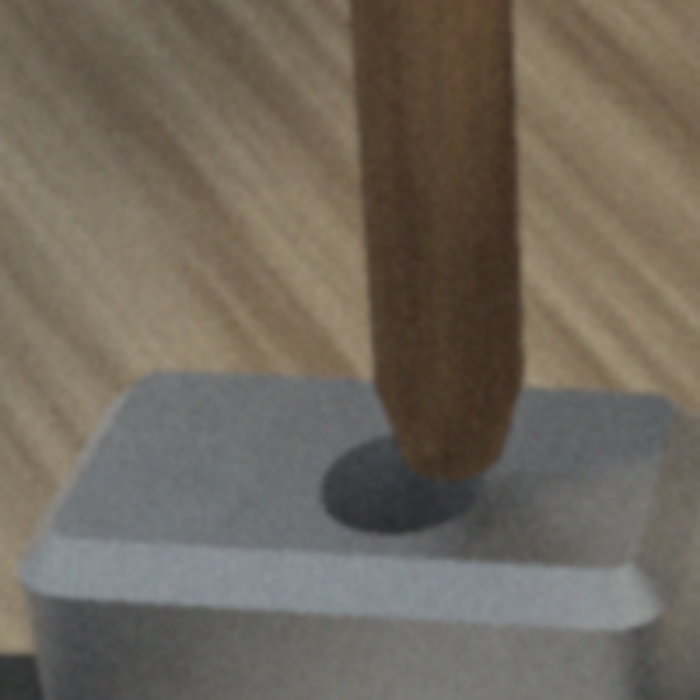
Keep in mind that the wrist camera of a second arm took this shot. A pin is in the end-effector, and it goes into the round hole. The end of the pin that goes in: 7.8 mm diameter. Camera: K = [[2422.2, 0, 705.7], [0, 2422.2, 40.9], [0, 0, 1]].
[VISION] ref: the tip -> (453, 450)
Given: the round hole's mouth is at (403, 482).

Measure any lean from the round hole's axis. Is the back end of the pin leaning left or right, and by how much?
Right, 3°

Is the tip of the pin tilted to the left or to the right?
The tip is tilted to the left.

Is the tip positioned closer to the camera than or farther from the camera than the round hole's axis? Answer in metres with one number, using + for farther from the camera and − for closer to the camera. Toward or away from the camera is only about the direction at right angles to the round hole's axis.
-0.0016

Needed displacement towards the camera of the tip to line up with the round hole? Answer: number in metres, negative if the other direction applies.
-0.0016

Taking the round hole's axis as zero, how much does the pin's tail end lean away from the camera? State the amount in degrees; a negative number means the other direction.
1
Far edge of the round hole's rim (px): (398, 433)
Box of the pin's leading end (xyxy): [403, 422, 503, 480]
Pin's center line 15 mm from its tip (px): (441, 203)
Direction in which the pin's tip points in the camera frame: [0.00, 0.90, 0.43]
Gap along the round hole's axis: 0.0028 m
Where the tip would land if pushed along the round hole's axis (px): (457, 493)
